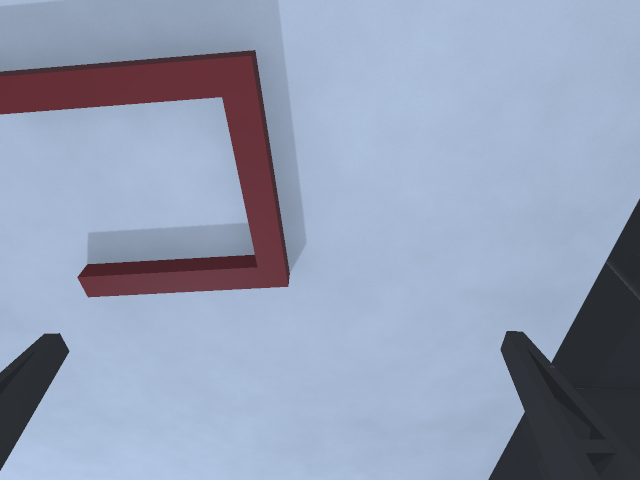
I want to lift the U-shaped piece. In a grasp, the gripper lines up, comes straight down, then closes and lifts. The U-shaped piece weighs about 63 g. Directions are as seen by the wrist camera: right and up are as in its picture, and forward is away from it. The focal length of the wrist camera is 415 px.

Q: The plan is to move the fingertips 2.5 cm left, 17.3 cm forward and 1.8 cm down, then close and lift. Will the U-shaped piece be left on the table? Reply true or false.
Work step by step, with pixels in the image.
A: Open fingertips: [193, 303] and [341, 302]
Their height above the table: 1.0 cm
Way in: clear.
Between the pads: nothing. They close 0.9 cm to the side of it.
Answer: true
